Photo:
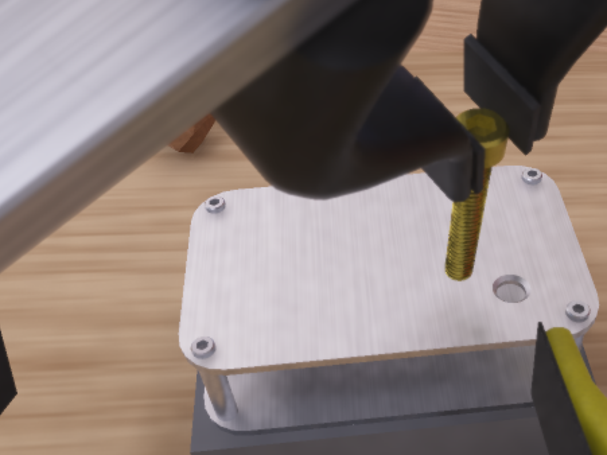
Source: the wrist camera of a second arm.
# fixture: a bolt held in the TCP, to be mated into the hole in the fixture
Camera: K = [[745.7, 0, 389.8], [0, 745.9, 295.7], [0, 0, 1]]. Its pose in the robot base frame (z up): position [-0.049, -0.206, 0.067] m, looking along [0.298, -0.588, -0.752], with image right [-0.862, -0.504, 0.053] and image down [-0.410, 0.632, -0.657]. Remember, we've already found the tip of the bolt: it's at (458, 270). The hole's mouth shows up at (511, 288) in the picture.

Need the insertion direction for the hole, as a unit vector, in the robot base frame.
[-0.07, -0.05, -1.00]

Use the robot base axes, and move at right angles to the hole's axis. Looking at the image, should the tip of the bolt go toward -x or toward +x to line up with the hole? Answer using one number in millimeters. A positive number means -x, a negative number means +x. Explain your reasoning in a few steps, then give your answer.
Move to the right ≈ 11.3 mm, along [-0.93, -0.36, 0.08]
Move further from the camera ≈ 3.3 mm, along [0.37, -0.93, 0.02]
x: 11.3 × -0.93 + 3.3 × 0.37 = -9.3 mm
So: 9.3

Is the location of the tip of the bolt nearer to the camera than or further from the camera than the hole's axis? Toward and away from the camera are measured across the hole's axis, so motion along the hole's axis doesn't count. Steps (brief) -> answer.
Tip at (458, 270), hole at (511, 288)
Gap along the axis ≈ 7.8 mm
Pushed straight in, it lands at (457, 295)
Its miss has a component of 11.7 px nearer to the camera
Scale that way ≈ 3.54 px/mm
Offset = 11.7 / 3.54 = 3.3 mm
So: Nearer

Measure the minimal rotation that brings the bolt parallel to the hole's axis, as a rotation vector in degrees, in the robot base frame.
[3, 5, -1]

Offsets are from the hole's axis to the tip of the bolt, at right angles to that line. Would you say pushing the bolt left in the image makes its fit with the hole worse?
Yes

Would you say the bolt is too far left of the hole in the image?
Yes

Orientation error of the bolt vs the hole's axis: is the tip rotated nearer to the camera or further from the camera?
Further

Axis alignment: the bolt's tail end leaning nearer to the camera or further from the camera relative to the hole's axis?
Nearer

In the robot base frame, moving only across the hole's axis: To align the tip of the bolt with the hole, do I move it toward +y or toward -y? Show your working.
Move to the right ≈ 11.3 mm, along [-0.93, -0.36, 0.08]
Move further from the camera ≈ 3.3 mm, along [0.37, -0.93, 0.02]
y: 11.3 × -0.36 + 3.3 × -0.93 = -7.1 mm
So: -y

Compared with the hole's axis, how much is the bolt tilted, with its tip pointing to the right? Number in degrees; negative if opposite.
-4

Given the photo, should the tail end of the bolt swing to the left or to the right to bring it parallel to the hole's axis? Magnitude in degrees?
Left, 4°
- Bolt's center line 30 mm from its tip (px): (474, 164)
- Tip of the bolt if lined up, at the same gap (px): (514, 263)
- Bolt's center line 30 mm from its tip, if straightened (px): (465, 153)
